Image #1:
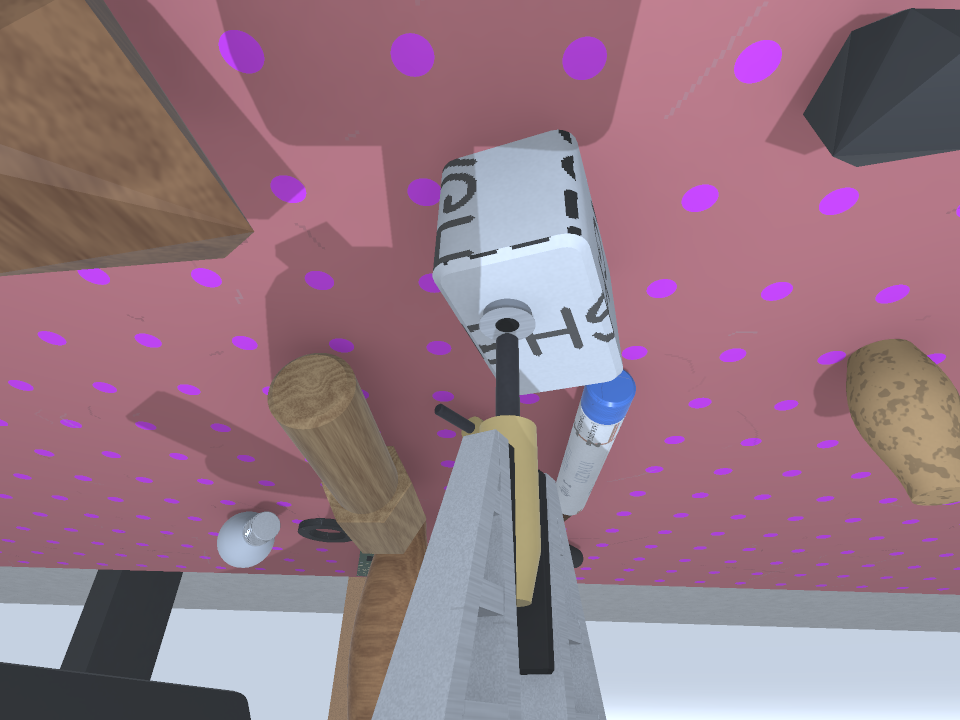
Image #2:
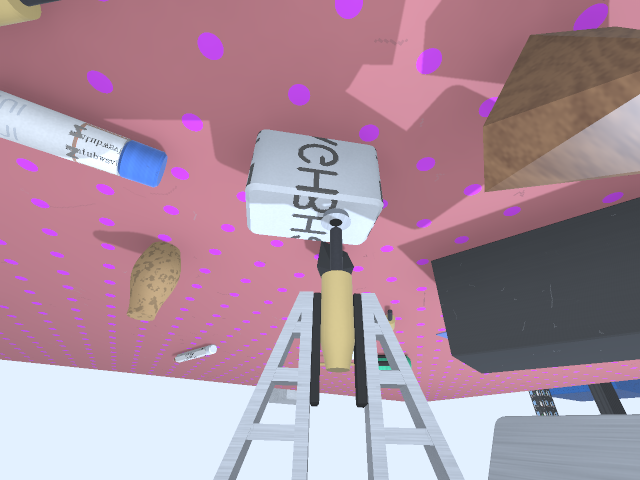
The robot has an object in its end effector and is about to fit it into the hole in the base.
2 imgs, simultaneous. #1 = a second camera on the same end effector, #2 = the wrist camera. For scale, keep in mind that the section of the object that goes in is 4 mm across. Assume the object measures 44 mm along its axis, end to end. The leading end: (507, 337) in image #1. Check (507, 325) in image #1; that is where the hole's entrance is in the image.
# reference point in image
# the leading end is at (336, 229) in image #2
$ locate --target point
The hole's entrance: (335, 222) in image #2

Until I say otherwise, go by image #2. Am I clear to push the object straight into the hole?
Yes. It's lined up and straight, so guide it straight in.
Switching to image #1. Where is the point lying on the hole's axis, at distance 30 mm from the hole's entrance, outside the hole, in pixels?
(507, 483)
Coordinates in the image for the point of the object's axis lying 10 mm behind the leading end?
(507, 385)
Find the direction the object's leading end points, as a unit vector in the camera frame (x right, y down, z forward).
[0.03, -0.83, 0.56]
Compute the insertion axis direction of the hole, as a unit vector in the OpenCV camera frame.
[0.03, -0.83, 0.56]
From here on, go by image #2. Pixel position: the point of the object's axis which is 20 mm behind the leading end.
(336, 283)
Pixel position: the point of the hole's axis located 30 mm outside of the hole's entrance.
(336, 306)
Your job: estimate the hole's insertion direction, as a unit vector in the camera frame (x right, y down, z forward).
[0.02, -0.83, 0.56]
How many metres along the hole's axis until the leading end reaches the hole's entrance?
0.0028 m
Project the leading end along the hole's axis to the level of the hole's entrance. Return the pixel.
(335, 222)
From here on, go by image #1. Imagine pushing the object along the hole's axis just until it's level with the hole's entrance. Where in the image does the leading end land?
(507, 325)
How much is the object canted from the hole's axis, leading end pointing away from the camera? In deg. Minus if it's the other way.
0
